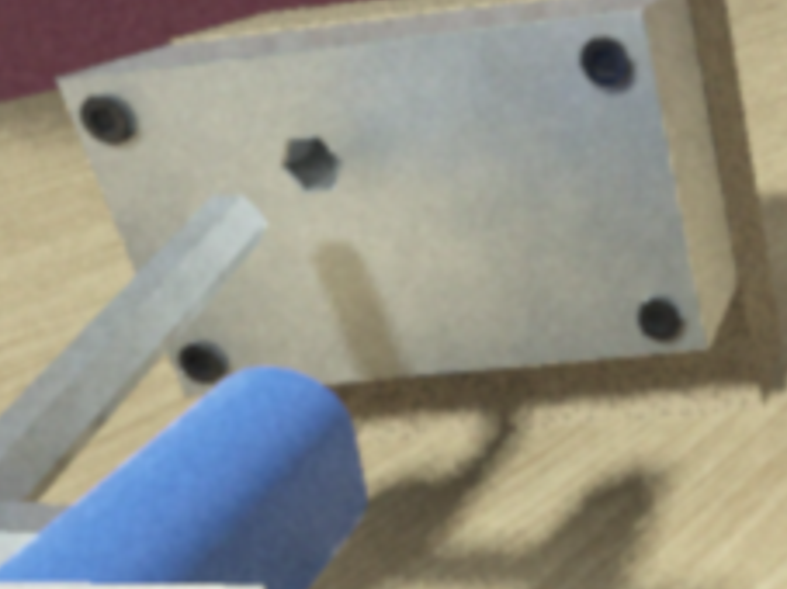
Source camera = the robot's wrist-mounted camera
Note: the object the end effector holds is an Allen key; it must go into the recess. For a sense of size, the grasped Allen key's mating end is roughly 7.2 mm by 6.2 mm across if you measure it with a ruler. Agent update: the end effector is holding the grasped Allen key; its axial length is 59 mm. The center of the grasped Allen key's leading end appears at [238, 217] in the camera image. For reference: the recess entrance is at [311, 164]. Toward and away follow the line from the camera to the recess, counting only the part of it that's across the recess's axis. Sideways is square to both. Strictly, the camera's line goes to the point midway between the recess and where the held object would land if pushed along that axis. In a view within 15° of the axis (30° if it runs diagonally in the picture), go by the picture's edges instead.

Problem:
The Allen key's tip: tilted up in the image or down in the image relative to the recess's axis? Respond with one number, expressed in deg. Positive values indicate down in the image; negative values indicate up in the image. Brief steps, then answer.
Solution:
Tip at [238, 217]
30 mm back along its center line: [104, 364]
If it were straight, that would be at [81, 305]
The difference has a component of 63.9 px down in the image
At about 11.02 px/mm, that's 63.9 / 11.02 = 5.8 mm
Its rear end leans asin(5.8 / 30) = 11° that way, so its tip points up in the image
Answer: -11

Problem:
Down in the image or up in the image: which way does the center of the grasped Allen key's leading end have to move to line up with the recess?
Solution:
Up

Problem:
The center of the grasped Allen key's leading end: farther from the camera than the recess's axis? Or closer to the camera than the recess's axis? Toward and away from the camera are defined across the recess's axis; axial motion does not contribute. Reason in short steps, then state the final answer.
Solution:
Tip at [238, 217], recess at [311, 164]
Gap along the axis ≈ 16.1 mm
Pushed straight in, it lands at [301, 182]
Its miss has a component of 18.3 px farther from the camera
Scale that way ≈ 6.88 px/mm
Offset = 18.3 / 6.88 = 2.7 mm
Answer: Farther

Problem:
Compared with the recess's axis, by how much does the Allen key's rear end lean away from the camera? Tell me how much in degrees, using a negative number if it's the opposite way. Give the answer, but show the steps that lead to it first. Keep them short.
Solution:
If it were straight, the Allen key would be seen about 34° from end-on
It's seen about 41° from end-on
Its rear end leans 41 - 34 = 7° farther from the camera, so its tip points closer to the camera
Answer: 7

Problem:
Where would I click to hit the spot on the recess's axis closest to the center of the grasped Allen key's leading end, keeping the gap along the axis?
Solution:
[249, 198]
